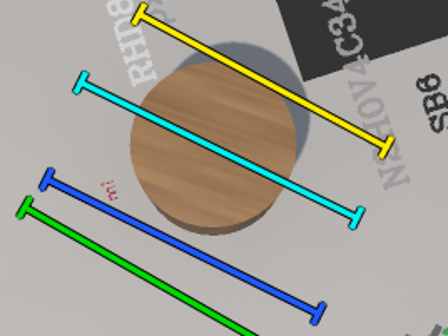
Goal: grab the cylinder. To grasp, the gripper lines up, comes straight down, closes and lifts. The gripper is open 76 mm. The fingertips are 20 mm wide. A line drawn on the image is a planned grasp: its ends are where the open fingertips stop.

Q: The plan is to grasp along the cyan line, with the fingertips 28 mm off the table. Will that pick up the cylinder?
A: Yes.
